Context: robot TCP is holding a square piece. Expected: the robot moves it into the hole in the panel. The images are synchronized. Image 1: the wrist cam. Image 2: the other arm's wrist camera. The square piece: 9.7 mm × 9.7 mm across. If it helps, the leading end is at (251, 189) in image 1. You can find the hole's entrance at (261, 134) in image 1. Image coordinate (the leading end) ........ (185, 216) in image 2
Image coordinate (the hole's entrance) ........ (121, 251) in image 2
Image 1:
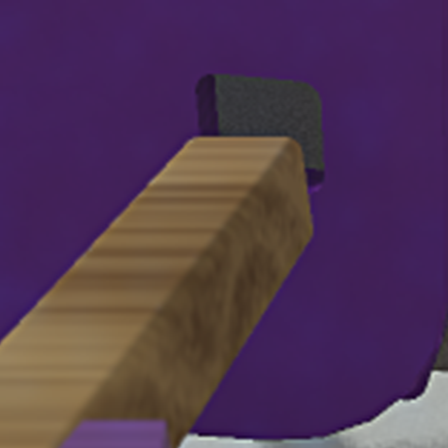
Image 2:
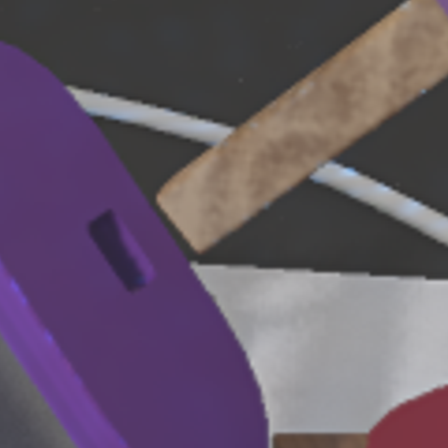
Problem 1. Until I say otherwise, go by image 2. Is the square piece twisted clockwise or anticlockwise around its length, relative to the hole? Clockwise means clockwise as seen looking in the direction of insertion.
anticlockwise
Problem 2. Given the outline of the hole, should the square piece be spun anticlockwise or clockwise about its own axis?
clockwise
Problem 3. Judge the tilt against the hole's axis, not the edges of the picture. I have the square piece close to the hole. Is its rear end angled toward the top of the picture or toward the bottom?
Top
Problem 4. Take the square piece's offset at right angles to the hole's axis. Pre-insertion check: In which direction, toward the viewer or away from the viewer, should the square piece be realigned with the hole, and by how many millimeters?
Toward the viewer, 1.8 mm
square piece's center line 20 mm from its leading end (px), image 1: (172, 291)
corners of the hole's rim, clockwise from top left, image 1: (194, 71), (320, 82), (325, 194), (203, 184)
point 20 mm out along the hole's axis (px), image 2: (240, 172)
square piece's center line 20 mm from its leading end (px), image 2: (303, 129)
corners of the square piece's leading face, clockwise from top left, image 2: (172, 176), (217, 233), (199, 257), (152, 198)
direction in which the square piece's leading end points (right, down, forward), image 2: [-0.72, 0.52, 0.47]
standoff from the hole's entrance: 9.6 mm
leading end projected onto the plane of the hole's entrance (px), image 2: (129, 253)
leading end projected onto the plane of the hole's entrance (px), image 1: (281, 145)
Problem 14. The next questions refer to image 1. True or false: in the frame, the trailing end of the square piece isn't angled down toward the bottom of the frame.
True
